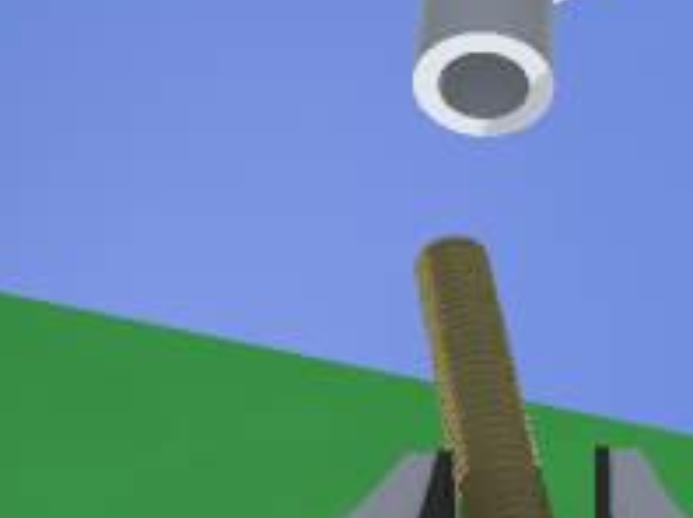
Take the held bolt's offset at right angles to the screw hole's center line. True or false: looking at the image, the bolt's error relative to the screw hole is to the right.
False
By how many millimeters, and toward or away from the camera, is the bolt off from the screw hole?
15.8 mm away from the camera.
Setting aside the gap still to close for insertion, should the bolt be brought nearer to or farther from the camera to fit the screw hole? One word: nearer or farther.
nearer
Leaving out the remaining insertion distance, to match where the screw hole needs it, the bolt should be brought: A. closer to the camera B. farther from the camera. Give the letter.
A
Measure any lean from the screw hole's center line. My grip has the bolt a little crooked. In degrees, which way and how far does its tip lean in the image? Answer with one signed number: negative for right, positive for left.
10°
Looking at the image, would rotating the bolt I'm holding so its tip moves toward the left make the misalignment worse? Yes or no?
Yes
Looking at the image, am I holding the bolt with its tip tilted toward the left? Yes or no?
Yes
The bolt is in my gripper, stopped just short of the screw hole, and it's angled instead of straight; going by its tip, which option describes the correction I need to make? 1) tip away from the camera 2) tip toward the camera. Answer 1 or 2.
2
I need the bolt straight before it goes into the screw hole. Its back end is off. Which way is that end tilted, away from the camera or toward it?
Toward the camera.
